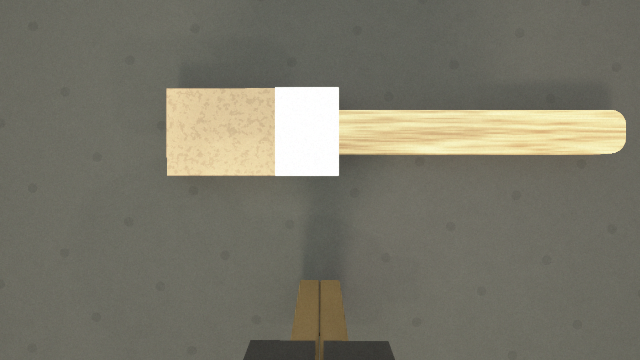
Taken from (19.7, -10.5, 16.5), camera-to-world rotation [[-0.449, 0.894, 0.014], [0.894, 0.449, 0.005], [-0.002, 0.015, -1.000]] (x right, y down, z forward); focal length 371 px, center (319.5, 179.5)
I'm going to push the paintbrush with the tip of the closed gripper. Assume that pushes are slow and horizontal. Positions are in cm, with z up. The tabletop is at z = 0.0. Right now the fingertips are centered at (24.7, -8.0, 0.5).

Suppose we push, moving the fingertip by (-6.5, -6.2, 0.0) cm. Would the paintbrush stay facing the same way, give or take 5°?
No.

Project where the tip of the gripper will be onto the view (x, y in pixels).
(258, 106)

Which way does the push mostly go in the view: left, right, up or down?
up

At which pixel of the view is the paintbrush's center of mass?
(357, 133)

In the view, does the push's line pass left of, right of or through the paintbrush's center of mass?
Left of it
